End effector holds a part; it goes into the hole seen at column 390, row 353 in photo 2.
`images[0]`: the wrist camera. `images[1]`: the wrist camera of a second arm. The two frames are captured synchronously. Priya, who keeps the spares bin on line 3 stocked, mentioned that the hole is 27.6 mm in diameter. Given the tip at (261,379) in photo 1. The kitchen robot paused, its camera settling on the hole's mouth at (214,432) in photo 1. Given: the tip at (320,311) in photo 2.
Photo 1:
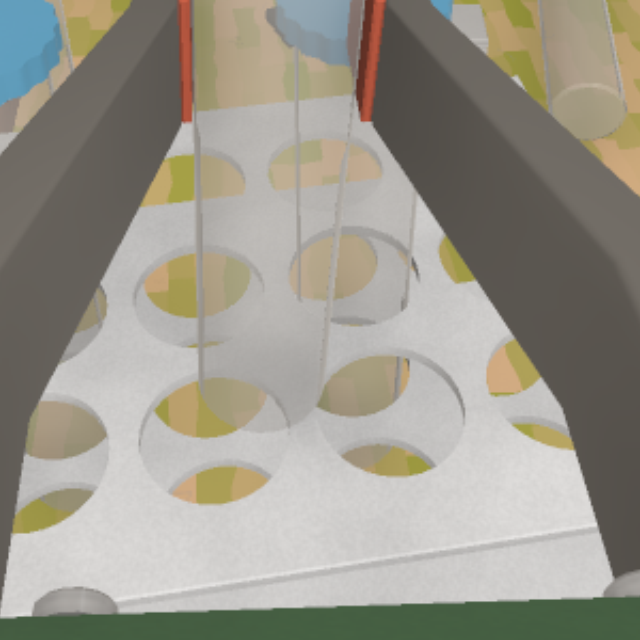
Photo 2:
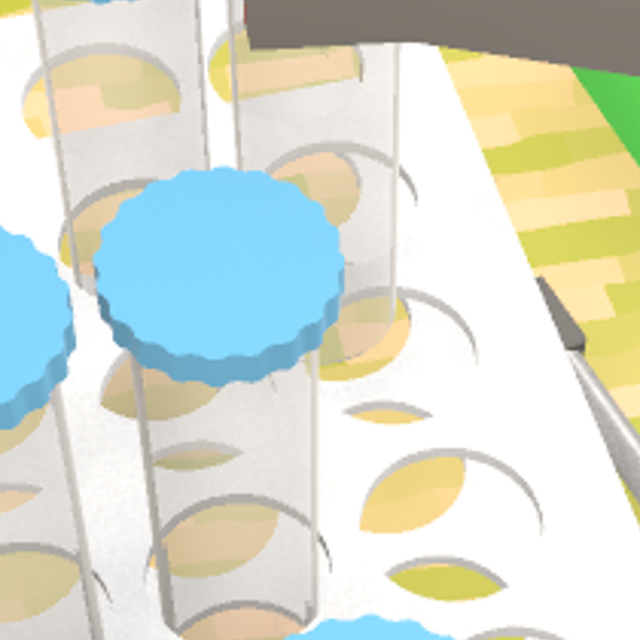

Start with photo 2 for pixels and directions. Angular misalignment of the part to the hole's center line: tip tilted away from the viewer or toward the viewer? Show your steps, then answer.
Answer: Tip at (320,311)
50 mm back along its center line: (316,72)
If it were straight, that would be at (320,87)
The difference has a component of 14.9 px away from the viewer
At about 5.16 px/mm, that's 14.9 / 5.16 = 2.9 mm
Its back end leans asin(2.9 / 50) = 3° that way, so its tip points toward the viewer
So: Toward
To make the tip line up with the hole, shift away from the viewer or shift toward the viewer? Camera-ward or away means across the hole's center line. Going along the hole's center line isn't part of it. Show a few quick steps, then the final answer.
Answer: Photo 2: tip at (320,311), hole at (390,353)
Photo 1: tip at (261,379), hole at (214,432)
Let g be the gap along the axis, d the offset away from photo 2's camera, and s the offset to the right in photo 2
s ≈ -11.3 mm
In photo 2 it looks 6.3 mm out along the axis: 0.61 g + 0.79 d + 0.02 s = 6.3
In photo 1 it looks 9.9 mm across the axis (right is positive): 0.96 d - 0.29 s = 9.9
Solving: g = 1.8 mm, d = 6.9 mm
So: Toward
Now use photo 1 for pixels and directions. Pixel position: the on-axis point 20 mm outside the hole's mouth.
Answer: (207,366)
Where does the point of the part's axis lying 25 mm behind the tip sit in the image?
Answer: (265,292)
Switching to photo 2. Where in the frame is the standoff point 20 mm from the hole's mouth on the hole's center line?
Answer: (394,273)
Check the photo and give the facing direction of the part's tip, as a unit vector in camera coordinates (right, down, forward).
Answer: [0.00, 0.60, 0.80]
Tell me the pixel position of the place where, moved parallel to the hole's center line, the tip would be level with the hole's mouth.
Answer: (320,317)
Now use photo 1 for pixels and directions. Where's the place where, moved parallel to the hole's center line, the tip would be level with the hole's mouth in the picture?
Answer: (261,384)
